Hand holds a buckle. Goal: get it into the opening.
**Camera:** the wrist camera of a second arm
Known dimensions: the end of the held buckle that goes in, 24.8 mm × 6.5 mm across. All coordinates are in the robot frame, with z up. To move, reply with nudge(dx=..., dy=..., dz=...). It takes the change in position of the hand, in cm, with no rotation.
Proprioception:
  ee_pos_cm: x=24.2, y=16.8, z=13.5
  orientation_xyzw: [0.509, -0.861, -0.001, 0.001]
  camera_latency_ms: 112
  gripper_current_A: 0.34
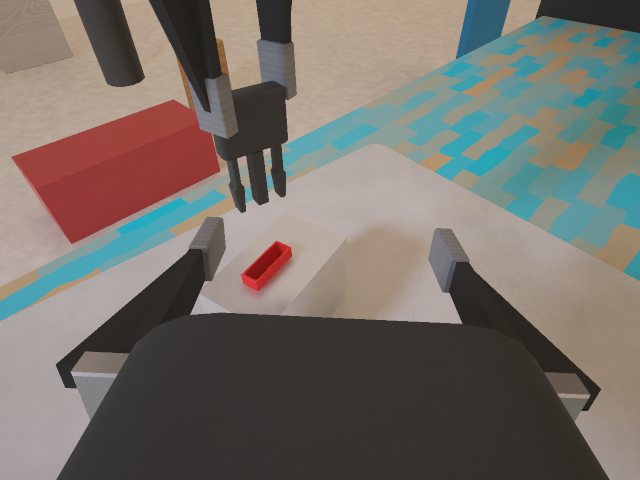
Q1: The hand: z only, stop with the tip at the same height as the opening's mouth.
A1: nudge(dx=0.0, dy=0.0, dz=-3.3)
